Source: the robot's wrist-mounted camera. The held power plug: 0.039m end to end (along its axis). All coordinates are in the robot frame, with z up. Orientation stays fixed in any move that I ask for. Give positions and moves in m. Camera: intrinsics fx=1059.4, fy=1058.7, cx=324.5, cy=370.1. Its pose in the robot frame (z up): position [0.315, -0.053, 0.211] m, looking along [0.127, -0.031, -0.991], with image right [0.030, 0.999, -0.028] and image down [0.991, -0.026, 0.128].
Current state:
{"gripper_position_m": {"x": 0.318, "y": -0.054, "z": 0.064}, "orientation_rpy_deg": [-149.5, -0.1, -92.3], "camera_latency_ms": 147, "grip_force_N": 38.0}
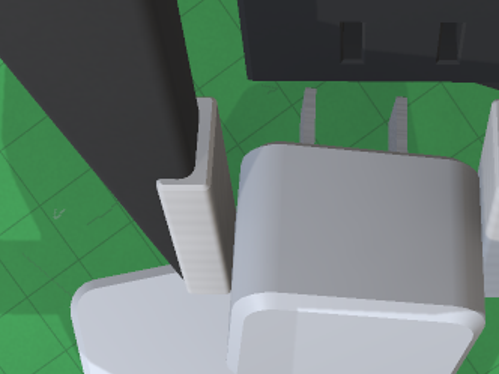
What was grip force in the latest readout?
38.0 N
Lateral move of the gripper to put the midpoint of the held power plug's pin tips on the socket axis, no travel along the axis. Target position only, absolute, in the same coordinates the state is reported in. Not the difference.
{"x": 0.312, "y": -0.048, "z": 0.075}
